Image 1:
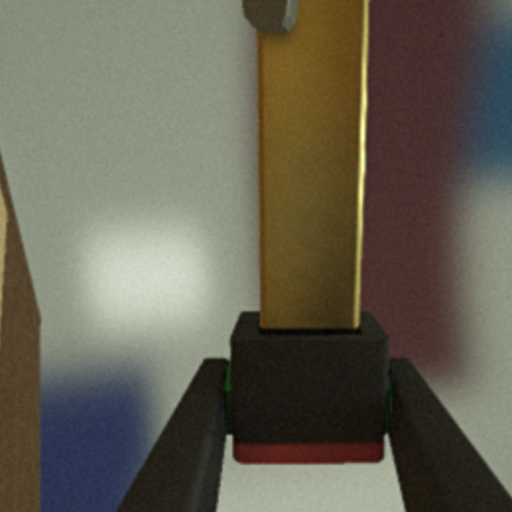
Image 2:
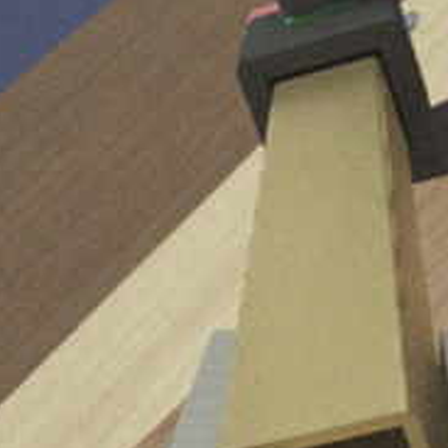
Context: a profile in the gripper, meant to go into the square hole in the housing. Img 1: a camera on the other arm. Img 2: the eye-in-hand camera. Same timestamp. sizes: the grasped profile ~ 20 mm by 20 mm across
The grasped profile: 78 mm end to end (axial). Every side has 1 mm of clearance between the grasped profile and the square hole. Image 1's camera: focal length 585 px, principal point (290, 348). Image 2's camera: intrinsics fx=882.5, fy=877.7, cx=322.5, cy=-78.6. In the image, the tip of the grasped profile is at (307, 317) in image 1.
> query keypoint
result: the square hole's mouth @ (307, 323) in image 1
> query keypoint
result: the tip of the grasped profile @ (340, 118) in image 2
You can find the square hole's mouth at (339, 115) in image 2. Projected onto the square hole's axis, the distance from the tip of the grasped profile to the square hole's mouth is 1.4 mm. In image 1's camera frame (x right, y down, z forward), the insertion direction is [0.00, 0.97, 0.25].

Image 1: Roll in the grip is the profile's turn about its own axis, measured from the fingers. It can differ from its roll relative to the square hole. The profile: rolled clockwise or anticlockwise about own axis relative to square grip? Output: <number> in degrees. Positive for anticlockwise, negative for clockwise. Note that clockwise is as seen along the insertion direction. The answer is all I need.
17
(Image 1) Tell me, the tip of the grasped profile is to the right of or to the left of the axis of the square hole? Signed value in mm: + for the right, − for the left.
0.1
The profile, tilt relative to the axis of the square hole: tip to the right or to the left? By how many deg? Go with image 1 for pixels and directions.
0°
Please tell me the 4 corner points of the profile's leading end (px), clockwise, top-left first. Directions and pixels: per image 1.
(263, 309), (349, 309), (359, 327), (259, 327)
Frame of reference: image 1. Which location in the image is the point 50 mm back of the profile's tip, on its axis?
(310, 66)
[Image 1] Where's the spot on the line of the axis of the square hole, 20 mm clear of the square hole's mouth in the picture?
(308, 230)
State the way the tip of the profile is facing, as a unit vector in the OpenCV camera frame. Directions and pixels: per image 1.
[0.00, 0.97, 0.25]
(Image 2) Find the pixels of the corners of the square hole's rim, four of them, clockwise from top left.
(264, 79), (380, 47), (413, 150), (301, 180)
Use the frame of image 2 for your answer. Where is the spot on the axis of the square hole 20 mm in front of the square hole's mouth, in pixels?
(339, 175)
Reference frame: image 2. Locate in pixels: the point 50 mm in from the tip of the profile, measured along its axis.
(341, 308)
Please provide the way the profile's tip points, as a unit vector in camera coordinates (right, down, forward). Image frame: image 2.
[0.02, -0.27, 0.96]
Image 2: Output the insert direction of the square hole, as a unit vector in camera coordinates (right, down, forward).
[0.02, -0.27, 0.96]
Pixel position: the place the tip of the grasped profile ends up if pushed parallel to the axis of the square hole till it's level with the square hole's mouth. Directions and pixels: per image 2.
(340, 114)
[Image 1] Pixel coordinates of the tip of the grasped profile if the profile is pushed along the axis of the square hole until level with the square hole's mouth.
(307, 324)
